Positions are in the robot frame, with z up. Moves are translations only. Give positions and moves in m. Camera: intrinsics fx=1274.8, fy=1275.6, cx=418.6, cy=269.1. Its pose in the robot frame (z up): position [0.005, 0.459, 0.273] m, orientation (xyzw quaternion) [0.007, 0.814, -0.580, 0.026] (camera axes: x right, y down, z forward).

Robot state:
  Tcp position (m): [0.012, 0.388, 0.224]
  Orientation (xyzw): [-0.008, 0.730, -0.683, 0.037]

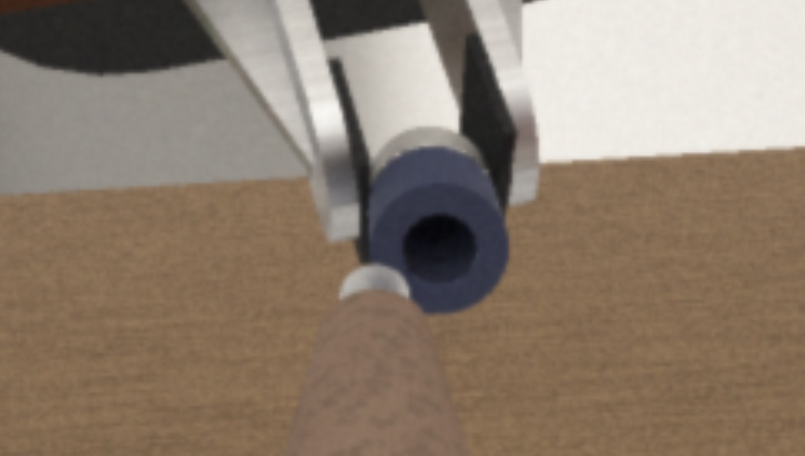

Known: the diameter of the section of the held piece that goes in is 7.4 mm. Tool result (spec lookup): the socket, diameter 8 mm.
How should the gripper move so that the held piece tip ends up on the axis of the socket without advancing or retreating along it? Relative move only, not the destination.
[-0.007, 0.000, 0.004]

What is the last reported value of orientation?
[-0.008, 0.730, -0.683, 0.037]
